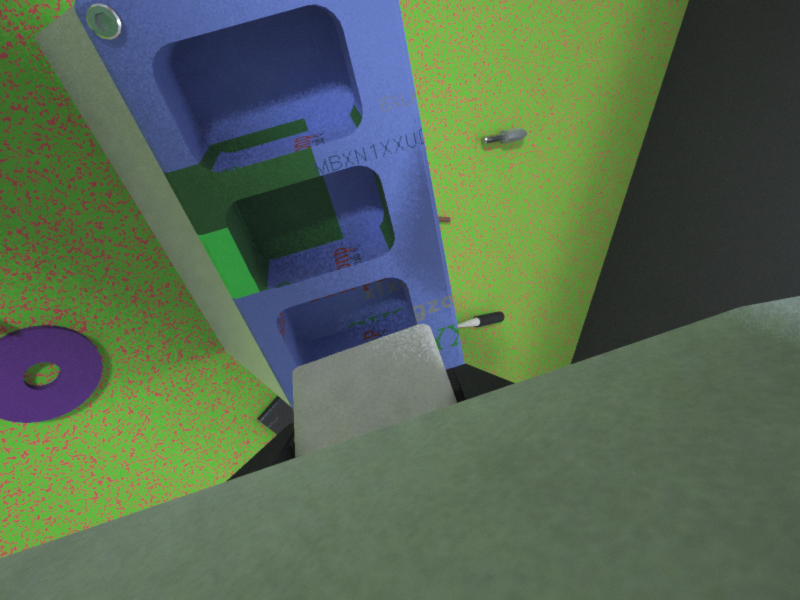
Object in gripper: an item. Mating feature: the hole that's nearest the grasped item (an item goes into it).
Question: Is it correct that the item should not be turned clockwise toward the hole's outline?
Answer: No
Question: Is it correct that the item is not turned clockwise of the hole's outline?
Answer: Yes
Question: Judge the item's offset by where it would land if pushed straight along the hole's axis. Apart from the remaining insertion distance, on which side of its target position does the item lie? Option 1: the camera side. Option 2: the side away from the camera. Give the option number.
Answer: 1
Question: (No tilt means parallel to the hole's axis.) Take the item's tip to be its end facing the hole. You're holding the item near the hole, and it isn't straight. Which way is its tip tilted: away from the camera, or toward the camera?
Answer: toward
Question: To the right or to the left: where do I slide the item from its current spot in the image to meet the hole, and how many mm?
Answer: To the left, 3.6 mm
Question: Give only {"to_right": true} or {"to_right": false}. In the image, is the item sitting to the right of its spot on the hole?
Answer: {"to_right": true}
